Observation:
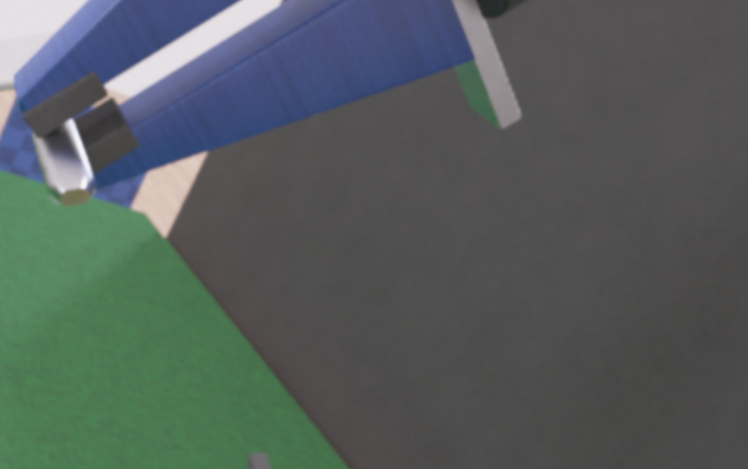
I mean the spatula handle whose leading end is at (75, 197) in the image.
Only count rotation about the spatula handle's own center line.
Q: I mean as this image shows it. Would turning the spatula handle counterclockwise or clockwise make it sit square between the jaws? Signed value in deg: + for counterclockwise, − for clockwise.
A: 24

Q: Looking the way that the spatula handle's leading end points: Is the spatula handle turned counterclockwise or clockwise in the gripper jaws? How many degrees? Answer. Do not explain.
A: Counterclockwise, 24°

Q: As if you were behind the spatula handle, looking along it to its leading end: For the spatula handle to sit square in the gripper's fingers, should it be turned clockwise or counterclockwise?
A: Clockwise

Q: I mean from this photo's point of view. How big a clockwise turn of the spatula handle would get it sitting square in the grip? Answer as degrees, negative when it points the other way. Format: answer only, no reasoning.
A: -24
